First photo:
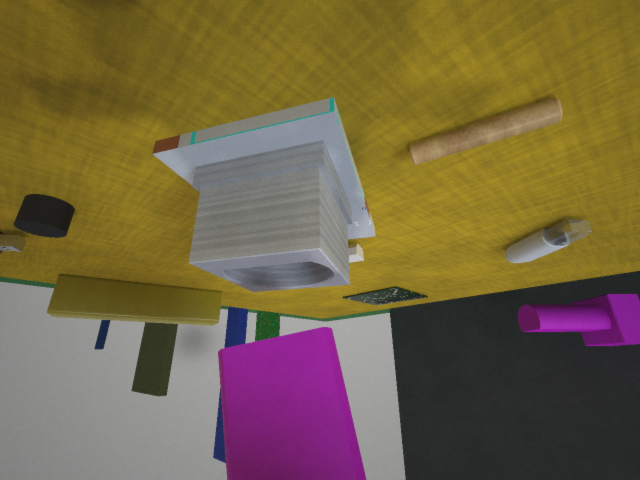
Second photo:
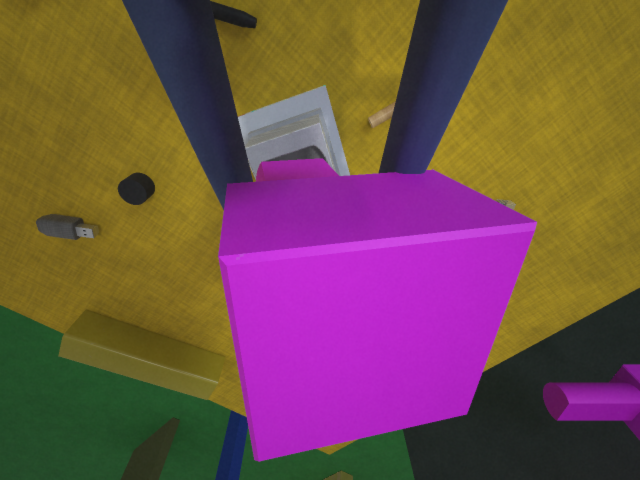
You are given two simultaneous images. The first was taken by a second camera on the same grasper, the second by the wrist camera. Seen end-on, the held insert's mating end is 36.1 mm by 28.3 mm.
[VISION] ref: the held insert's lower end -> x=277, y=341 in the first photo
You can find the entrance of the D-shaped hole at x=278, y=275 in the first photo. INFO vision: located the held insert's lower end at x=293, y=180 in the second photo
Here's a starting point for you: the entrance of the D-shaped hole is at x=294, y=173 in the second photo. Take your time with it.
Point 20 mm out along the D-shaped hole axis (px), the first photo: x=276, y=333
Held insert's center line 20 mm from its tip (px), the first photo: x=287, y=412
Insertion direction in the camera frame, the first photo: [0.00, -0.92, 0.38]
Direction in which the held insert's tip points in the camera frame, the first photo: [-0.21, -0.88, 0.42]
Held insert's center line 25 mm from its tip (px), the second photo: x=301, y=198
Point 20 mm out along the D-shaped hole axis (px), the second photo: x=292, y=187
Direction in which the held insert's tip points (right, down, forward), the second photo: [-0.20, -0.46, 0.86]
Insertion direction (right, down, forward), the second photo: [0.00, -0.51, 0.86]
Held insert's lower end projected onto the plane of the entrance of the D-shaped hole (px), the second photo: x=295, y=166
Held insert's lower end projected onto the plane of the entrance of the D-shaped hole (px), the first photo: x=279, y=272
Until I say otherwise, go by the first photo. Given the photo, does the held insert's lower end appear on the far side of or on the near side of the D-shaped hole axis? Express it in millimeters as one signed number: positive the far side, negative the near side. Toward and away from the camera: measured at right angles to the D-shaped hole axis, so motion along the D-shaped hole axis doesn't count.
-4
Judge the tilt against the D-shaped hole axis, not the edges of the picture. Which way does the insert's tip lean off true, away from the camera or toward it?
Away
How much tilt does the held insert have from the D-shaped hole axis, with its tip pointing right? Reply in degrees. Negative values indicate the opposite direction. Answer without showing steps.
-11.3
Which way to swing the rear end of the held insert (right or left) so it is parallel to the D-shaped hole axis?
Left
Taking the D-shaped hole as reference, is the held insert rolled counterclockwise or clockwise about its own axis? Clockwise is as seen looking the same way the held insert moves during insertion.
Clockwise
